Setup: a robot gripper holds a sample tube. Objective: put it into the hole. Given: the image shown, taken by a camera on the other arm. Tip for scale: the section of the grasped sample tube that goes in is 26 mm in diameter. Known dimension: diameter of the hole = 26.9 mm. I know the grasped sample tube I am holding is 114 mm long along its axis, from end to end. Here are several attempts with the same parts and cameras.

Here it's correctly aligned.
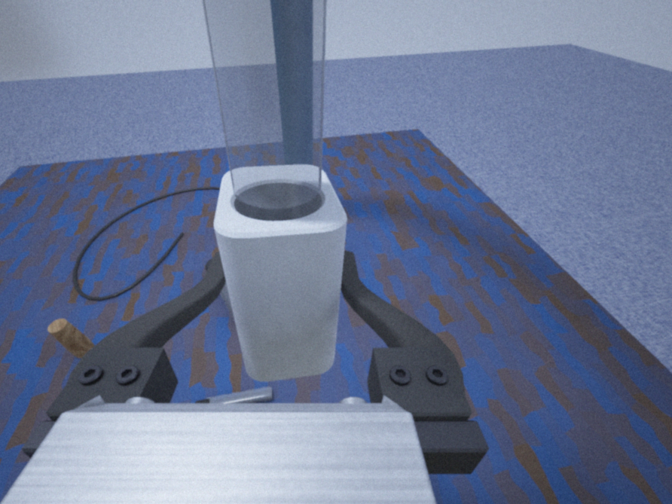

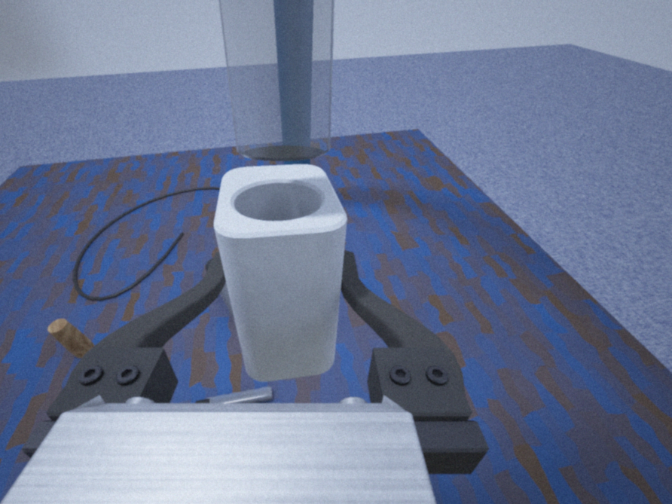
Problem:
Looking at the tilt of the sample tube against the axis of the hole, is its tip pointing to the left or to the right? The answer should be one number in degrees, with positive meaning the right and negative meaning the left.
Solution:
0
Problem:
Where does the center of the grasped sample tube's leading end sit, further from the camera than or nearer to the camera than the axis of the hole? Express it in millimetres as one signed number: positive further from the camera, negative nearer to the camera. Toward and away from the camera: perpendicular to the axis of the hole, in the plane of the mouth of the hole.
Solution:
+1.4
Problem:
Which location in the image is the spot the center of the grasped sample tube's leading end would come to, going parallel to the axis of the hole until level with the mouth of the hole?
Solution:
(286, 195)
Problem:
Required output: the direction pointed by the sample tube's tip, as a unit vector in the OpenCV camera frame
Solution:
[0.00, 0.86, 0.51]
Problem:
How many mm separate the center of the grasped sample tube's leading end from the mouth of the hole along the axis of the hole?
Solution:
13.0 mm

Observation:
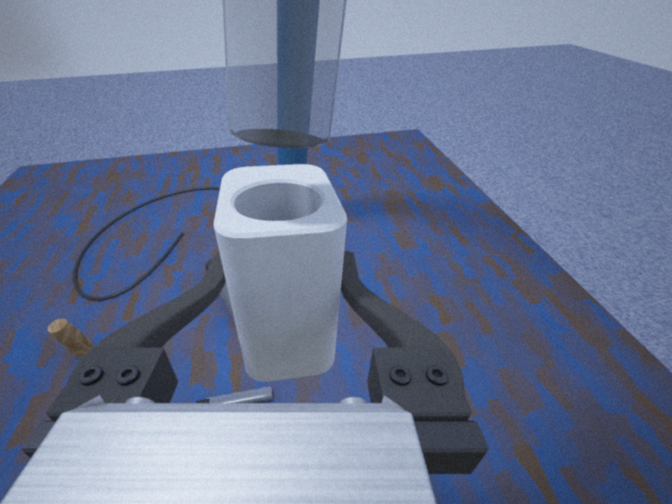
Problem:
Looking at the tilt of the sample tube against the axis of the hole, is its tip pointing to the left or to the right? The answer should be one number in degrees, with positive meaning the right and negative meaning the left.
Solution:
-6
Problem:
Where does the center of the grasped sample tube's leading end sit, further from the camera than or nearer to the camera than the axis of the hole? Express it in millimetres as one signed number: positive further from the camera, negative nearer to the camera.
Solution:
-2.5
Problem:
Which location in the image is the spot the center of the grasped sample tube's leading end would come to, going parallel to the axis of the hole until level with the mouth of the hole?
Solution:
(283, 200)
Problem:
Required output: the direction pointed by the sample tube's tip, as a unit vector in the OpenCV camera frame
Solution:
[-0.10, 0.83, 0.55]
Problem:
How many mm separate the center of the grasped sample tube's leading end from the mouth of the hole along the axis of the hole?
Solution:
18.1 mm

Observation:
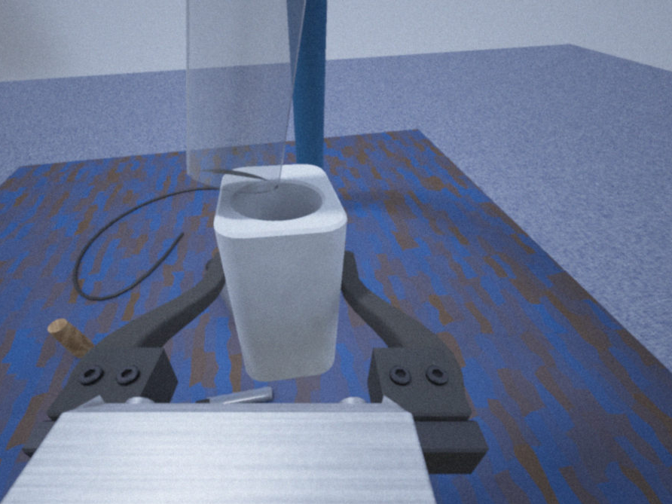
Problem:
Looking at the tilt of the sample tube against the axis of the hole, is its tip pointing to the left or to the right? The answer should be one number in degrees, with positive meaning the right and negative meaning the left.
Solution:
-12
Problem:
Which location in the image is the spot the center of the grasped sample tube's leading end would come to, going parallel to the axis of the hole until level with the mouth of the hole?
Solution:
(237, 198)
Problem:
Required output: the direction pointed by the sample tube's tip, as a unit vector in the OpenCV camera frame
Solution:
[-0.19, 0.85, 0.48]
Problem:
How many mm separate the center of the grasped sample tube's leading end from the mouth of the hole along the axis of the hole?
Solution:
5.6 mm

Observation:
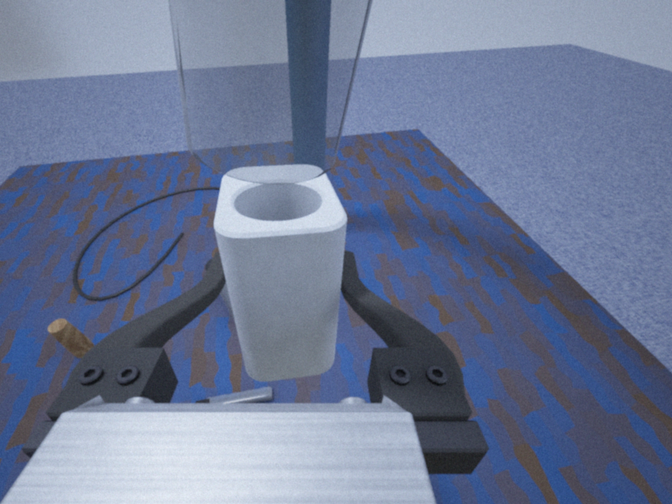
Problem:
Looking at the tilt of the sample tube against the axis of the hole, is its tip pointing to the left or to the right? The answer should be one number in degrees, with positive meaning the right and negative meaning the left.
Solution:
-8
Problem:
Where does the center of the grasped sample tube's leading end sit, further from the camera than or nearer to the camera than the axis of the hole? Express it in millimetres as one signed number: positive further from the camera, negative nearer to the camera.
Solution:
-29.4
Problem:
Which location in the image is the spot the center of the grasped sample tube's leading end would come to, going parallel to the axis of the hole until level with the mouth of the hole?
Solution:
(273, 254)
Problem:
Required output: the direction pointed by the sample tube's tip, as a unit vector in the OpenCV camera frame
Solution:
[-0.16, 0.69, 0.71]
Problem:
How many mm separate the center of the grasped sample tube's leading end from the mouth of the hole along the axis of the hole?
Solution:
23.4 mm

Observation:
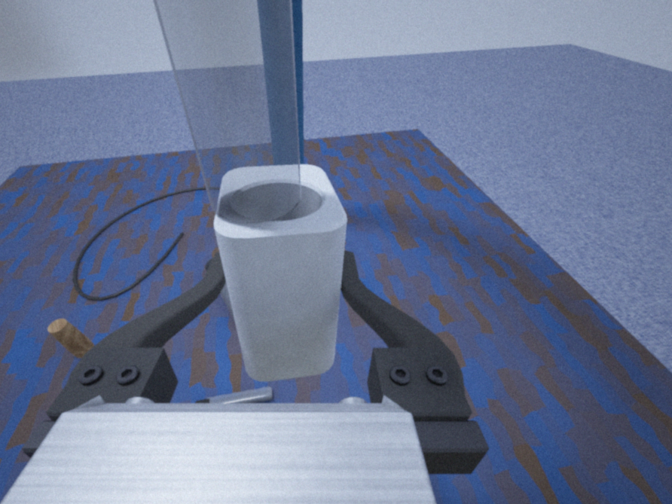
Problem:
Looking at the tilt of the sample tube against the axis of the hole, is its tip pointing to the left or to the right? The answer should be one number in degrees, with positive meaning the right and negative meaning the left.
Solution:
+2
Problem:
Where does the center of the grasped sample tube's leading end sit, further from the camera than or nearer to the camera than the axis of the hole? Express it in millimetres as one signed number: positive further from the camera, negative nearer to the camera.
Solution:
-3.1
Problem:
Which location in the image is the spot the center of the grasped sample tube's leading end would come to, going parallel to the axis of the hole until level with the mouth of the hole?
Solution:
(257, 203)
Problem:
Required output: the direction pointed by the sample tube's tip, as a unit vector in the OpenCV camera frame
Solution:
[0.02, 0.73, 0.68]
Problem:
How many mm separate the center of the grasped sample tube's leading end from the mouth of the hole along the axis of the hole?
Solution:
1.1 mm

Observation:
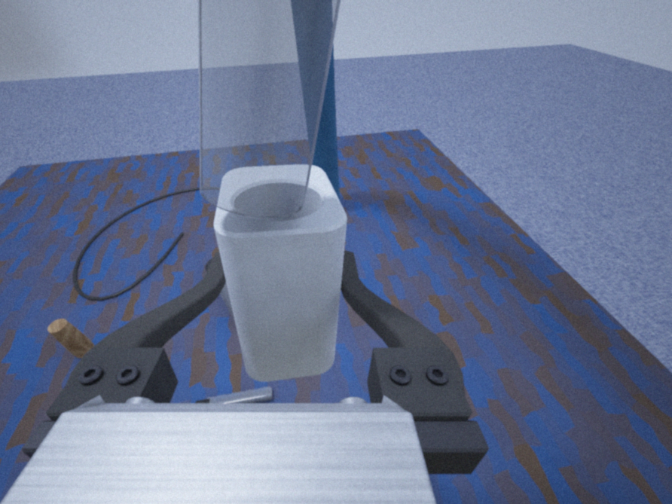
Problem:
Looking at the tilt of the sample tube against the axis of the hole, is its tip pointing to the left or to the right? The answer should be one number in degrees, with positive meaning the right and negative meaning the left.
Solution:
-11
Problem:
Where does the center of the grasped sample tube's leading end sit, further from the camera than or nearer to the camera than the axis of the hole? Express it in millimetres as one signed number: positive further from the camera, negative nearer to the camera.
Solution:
-13.2
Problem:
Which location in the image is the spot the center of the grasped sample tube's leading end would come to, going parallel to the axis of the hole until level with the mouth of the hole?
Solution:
(256, 220)
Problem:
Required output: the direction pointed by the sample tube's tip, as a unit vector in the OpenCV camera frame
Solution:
[-0.18, 0.84, 0.51]
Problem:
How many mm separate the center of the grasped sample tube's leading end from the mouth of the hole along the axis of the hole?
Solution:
6.3 mm

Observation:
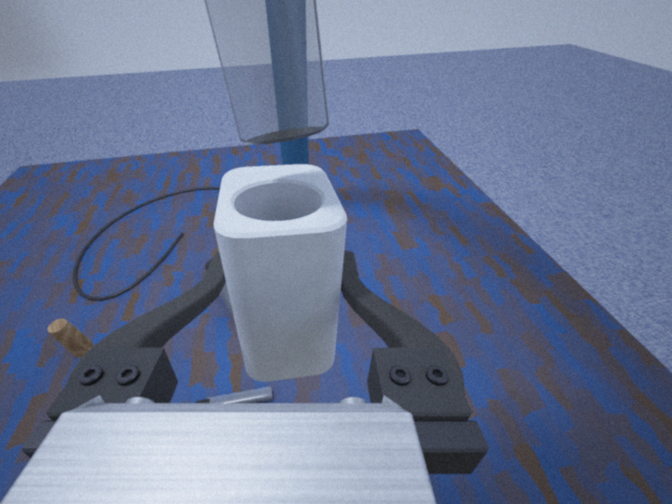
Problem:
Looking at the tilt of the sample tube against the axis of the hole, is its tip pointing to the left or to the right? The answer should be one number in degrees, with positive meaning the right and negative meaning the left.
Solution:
+8
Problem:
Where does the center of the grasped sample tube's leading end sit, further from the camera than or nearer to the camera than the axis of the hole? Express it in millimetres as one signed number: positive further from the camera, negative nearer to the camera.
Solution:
+6.6
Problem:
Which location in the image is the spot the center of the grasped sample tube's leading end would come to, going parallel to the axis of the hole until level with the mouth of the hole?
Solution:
(287, 188)
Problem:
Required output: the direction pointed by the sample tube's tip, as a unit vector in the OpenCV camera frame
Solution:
[0.15, 0.84, 0.53]
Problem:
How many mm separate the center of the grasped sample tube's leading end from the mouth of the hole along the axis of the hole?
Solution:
16.3 mm
